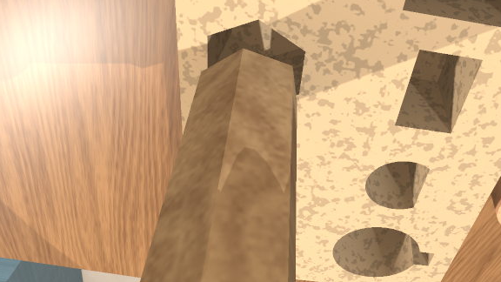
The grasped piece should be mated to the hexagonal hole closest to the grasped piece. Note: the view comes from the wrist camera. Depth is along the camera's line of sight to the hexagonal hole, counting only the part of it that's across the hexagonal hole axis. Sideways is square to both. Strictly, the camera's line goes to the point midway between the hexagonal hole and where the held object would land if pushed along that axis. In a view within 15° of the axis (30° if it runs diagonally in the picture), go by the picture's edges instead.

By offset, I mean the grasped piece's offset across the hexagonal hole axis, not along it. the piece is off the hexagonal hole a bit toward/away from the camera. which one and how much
away, 4 mm
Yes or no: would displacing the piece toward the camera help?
Yes
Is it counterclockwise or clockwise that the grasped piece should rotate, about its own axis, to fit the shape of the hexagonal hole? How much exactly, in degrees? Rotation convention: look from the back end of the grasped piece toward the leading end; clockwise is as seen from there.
clockwise, 11°
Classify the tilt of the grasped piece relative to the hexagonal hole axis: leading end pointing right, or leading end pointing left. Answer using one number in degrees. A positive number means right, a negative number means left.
-8
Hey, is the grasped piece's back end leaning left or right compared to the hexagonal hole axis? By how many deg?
right, 8°
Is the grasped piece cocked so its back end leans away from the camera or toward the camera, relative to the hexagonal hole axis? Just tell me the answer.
away
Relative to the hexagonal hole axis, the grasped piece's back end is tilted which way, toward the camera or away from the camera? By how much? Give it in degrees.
away, 2°
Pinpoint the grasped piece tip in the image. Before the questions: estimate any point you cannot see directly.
x=251, y=85
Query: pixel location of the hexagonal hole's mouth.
x=255, y=66
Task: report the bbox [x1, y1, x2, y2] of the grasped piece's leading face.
[208, 51, 292, 115]
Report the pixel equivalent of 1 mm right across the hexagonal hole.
3.5
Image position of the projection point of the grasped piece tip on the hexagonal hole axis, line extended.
x=252, y=73
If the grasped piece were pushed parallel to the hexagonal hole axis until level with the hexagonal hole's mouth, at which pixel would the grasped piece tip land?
x=254, y=77
